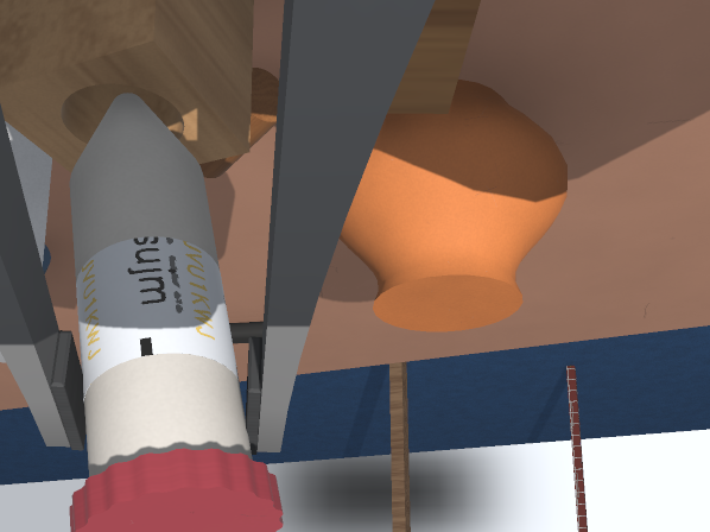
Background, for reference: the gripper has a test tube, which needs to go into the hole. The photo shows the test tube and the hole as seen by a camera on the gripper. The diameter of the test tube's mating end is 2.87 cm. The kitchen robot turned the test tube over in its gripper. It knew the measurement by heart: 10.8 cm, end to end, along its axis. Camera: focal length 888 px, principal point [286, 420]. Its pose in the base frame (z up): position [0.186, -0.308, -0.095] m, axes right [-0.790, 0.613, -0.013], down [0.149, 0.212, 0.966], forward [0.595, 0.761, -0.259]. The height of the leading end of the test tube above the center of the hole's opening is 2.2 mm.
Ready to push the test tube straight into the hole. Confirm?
Not yet. Tilt the test tube's back end 7° left and 17° farther from the camera, pivoting on its tip. Shift the test tube 1 mm left and 10 mm farther from the camera. Then push it straight in.
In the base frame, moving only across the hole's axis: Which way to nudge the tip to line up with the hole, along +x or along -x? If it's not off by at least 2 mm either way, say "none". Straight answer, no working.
+x
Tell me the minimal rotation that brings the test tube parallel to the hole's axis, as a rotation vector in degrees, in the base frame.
[-5, 18, 0]
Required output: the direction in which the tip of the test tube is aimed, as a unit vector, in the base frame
[0.30, 0.09, -0.95]
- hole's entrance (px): [123, 121]
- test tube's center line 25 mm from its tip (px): [137, 183]
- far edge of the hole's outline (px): [121, 154]
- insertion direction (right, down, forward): [0.01, -0.97, 0.26]
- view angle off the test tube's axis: 40°
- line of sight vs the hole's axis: 57°
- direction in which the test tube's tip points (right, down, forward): [-0.17, -0.85, 0.50]
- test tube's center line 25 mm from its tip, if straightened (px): [121, 203]
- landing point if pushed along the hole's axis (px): [128, 97]
